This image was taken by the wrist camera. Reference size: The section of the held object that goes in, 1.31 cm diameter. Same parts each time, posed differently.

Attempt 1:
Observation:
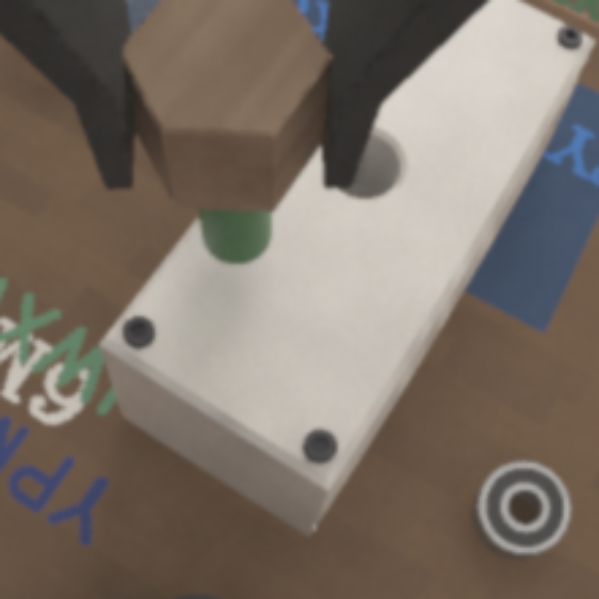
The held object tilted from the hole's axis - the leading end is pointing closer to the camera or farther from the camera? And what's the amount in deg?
Farther, 3°
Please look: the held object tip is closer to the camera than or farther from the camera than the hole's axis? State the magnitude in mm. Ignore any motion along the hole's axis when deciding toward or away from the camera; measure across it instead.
Closer, 24.6 mm
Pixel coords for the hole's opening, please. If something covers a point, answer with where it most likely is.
[362, 161]

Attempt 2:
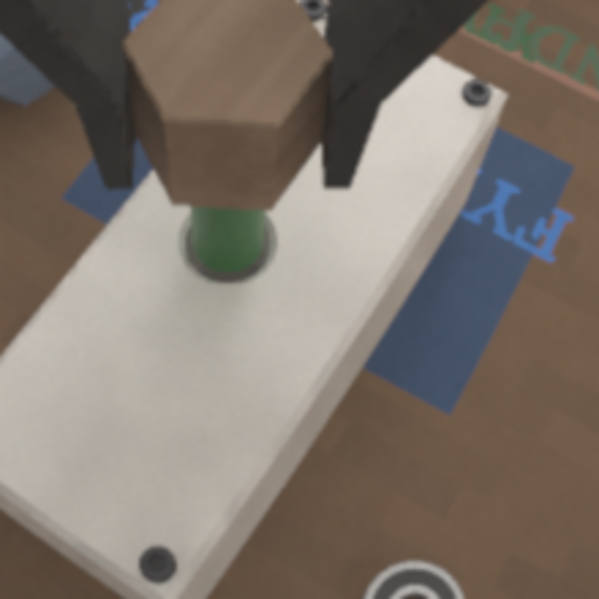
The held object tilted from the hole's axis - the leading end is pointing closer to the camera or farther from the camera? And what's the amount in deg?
0°
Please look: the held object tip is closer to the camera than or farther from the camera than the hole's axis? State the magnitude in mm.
0.0 mm
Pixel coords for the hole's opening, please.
[227, 241]

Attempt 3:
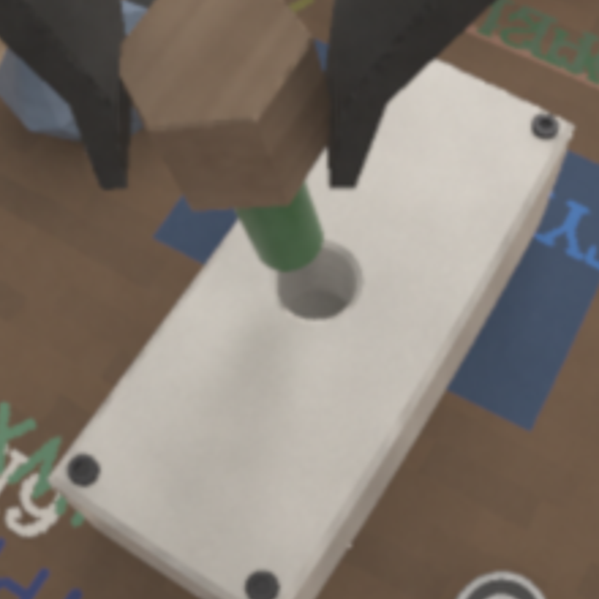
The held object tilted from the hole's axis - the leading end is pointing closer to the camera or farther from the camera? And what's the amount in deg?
0°
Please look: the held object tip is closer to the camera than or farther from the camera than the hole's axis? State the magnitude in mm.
Farther, 1.4 mm
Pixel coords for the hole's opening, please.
[316, 280]

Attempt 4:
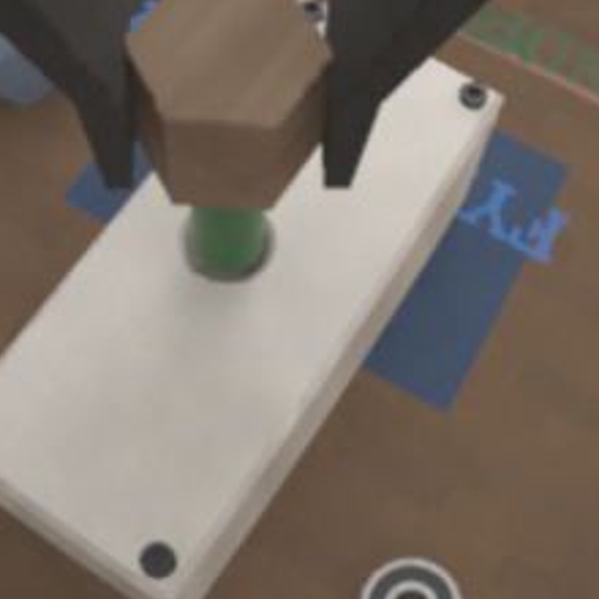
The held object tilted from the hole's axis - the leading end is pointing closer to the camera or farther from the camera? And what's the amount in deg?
0°
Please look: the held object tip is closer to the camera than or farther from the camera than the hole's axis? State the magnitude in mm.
Closer, 1.0 mm
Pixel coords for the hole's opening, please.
[227, 241]

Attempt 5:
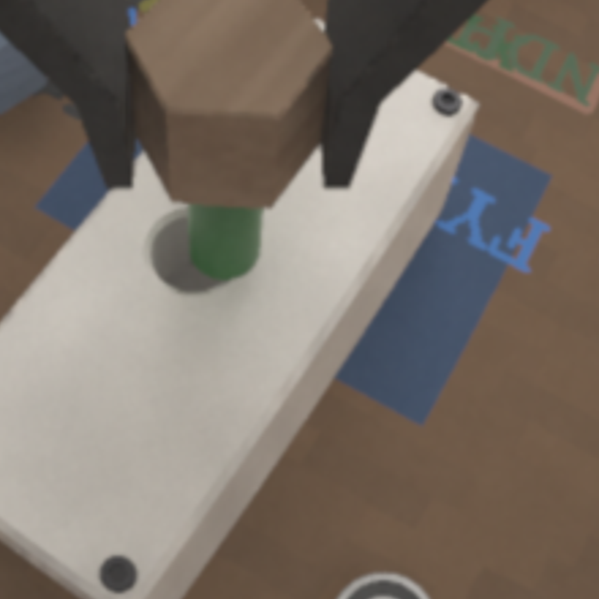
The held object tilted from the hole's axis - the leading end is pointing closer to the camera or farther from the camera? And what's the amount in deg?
Closer, 2°
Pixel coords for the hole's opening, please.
[193, 250]

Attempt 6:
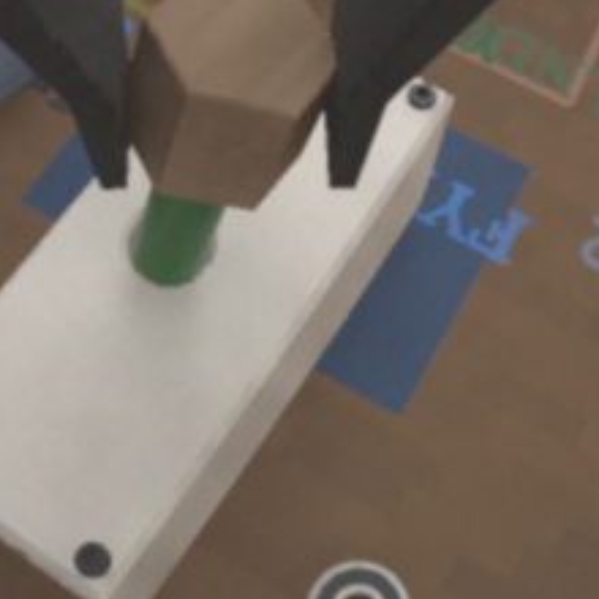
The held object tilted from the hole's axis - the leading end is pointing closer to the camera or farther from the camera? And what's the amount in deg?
Closer, 4°
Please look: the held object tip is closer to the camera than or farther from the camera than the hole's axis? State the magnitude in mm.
Closer, 4.6 mm
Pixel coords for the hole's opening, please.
[169, 243]

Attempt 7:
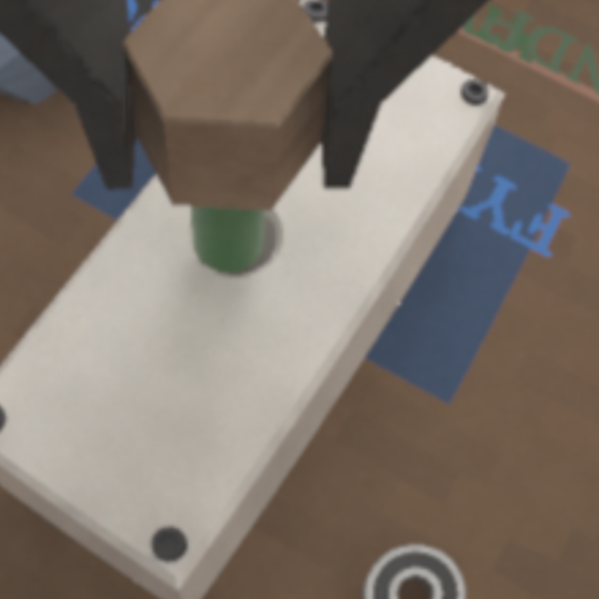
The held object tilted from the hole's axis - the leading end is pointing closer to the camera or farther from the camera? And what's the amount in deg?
0°
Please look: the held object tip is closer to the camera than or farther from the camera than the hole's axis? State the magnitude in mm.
Closer, 4.5 mm
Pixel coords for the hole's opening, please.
[235, 234]

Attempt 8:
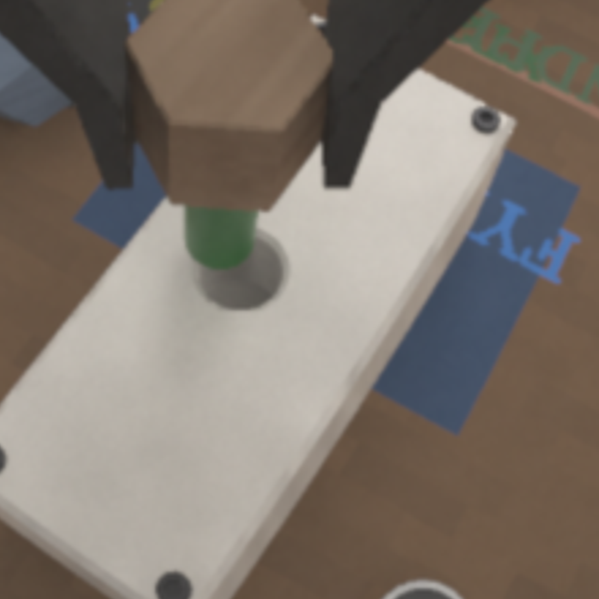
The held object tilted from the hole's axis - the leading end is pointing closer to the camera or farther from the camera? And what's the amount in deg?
Farther, 1°
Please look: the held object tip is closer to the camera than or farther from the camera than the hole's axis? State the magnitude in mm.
Farther, 4.1 mm
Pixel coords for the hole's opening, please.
[240, 268]
